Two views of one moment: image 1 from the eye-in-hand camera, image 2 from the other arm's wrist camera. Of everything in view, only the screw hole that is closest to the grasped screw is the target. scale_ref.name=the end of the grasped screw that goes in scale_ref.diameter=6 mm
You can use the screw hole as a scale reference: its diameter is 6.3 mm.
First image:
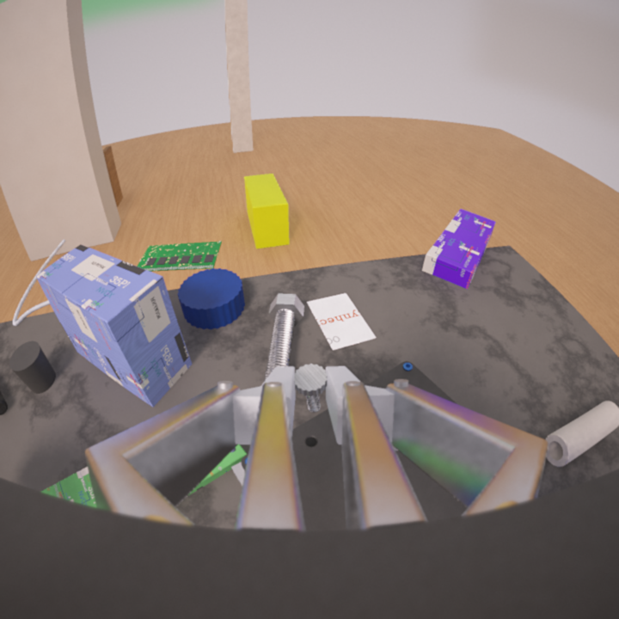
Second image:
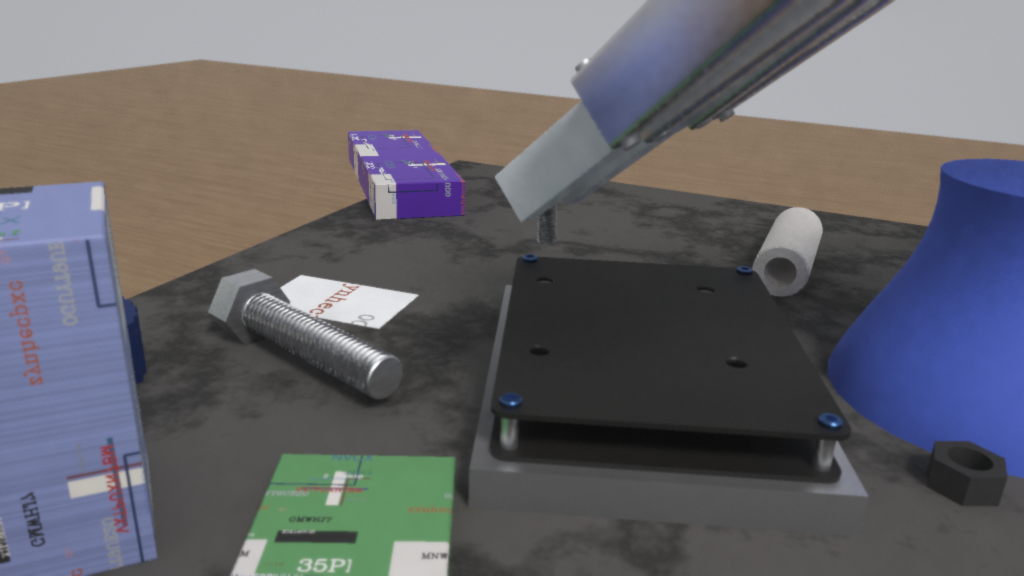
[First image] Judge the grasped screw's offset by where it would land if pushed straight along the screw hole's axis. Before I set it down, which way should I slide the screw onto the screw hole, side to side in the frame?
Left
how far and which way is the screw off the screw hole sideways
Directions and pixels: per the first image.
0.8 mm right
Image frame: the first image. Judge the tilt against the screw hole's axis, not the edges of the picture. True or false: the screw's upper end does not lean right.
true
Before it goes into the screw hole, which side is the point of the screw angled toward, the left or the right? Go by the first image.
It's angled toward the right.
